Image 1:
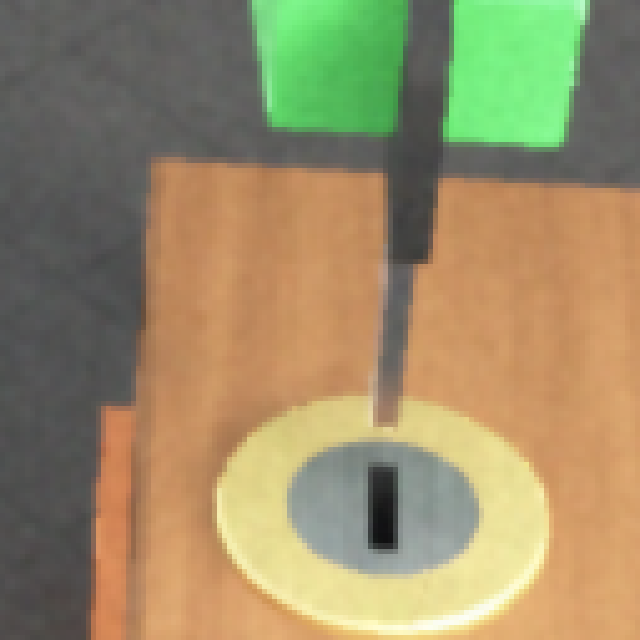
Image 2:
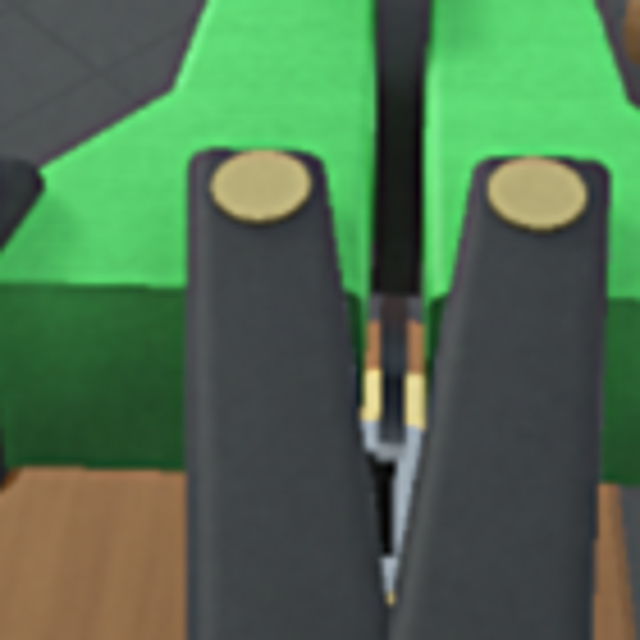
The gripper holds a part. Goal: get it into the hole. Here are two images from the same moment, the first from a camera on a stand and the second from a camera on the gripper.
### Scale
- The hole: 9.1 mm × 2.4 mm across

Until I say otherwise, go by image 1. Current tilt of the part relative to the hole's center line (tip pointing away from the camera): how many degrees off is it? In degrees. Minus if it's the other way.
0
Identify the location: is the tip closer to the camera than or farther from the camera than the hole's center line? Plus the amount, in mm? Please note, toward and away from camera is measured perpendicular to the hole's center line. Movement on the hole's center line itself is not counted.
1.4 mm farther
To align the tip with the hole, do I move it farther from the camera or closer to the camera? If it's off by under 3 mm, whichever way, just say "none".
none
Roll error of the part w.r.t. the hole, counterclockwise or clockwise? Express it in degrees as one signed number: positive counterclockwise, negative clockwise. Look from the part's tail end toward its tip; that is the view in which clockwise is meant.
0
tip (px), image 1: (382,415)
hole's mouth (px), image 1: (383,507)
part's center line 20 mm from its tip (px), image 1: (403,214)
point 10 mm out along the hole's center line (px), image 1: (394,410)
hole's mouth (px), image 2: (380,502)
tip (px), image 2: (391,443)
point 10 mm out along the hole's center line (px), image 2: (382,407)
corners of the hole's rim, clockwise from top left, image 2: (366,450), (397,451), (395,557), (362,556)
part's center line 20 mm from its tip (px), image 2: (397,233)
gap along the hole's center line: 8.1 mm
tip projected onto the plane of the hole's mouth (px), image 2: (390,519)
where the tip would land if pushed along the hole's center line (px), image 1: (373,493)
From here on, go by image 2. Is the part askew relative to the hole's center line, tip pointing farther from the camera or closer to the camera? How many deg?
0°
